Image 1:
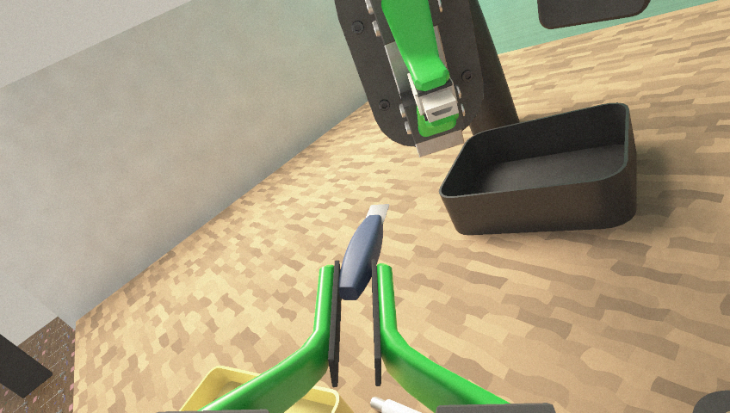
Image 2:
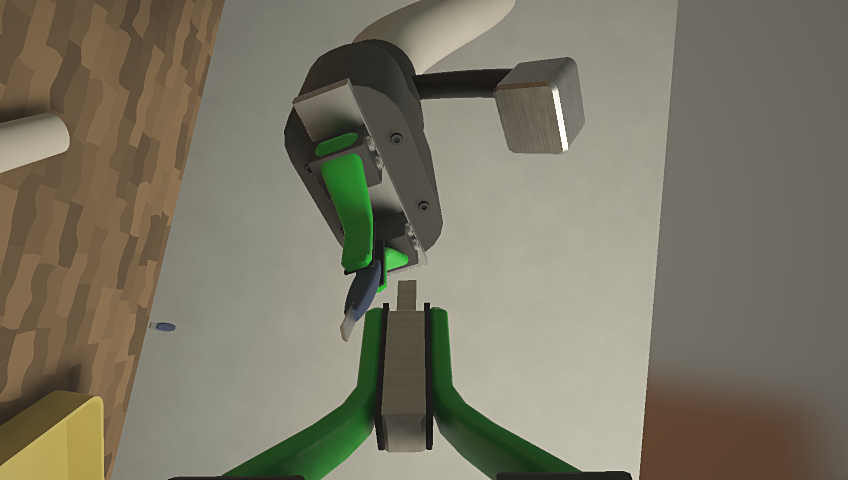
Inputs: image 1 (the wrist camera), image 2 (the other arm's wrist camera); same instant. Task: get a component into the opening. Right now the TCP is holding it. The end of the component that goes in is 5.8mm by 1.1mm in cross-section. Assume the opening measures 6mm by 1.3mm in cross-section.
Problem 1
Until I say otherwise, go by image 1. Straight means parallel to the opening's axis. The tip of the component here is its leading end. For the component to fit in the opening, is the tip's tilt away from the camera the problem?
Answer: Yes

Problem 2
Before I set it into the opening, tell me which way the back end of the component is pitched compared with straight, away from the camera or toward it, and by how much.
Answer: Toward the camera by 8°

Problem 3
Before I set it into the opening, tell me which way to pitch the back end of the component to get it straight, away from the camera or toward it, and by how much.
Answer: Away from the camera by 8°

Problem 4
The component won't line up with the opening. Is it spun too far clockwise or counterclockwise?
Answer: It's spun 7° too far clockwise.

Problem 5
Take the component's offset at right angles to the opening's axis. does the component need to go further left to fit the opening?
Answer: no

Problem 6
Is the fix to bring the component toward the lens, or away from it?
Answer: Toward the lens, 19.7 mm.

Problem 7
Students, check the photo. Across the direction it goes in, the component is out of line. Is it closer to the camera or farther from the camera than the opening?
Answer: Farther

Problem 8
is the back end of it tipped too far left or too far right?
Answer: left

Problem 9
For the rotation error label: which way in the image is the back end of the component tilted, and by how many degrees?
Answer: Left, 12°
